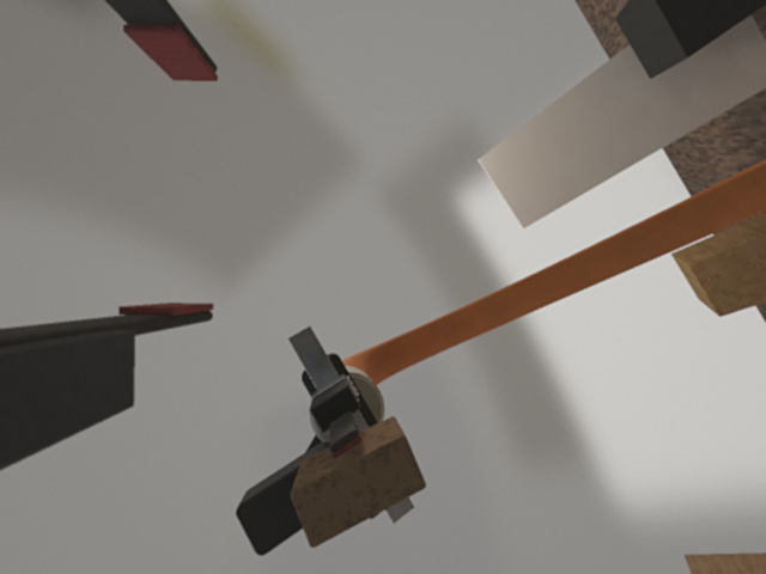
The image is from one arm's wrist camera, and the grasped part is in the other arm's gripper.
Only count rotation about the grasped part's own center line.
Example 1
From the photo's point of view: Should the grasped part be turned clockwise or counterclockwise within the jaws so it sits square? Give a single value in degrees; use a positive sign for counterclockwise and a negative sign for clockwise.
8
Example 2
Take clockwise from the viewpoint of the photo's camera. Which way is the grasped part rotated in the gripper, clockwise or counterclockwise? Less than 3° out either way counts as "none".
Clockwise
